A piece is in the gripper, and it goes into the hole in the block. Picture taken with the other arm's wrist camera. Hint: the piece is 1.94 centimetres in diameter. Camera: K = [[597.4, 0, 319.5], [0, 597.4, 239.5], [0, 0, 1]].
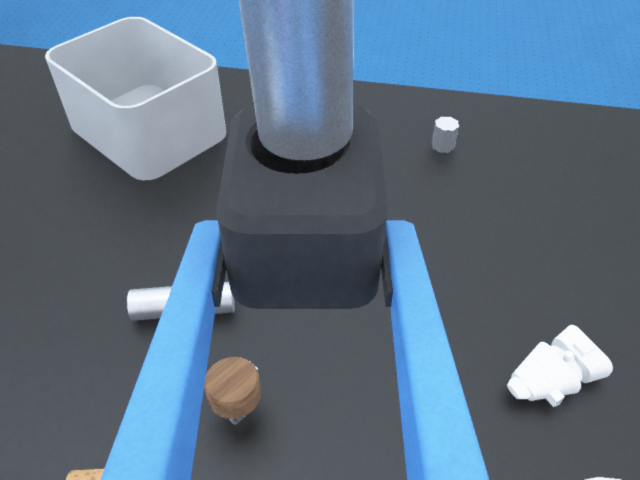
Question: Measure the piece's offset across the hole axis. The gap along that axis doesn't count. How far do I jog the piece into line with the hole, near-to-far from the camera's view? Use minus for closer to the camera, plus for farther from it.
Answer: -1 mm
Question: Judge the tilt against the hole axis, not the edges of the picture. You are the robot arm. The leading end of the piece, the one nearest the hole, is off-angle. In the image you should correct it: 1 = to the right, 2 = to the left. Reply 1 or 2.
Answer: 2
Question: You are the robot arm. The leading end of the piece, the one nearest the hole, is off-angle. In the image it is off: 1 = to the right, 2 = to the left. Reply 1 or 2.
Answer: 1
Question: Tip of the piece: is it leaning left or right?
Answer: Right.
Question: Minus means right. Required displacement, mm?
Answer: 2 mm
